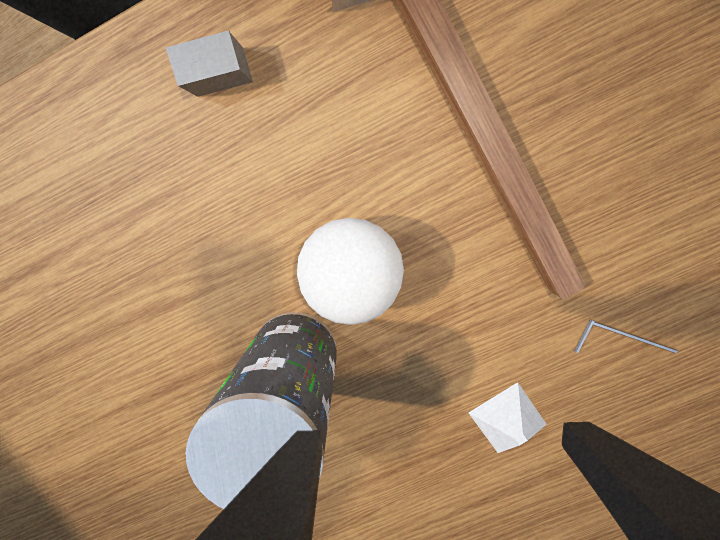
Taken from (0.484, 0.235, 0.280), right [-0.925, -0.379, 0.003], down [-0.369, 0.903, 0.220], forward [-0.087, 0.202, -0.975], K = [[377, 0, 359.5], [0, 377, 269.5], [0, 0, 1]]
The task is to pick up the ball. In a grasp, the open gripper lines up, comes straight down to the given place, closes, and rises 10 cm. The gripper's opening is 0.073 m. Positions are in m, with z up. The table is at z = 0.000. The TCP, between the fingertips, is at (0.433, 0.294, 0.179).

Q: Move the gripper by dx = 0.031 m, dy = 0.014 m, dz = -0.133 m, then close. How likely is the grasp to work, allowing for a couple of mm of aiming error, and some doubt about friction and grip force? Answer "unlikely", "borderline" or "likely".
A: unlikely

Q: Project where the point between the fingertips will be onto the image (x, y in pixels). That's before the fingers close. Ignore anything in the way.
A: (345, 304)
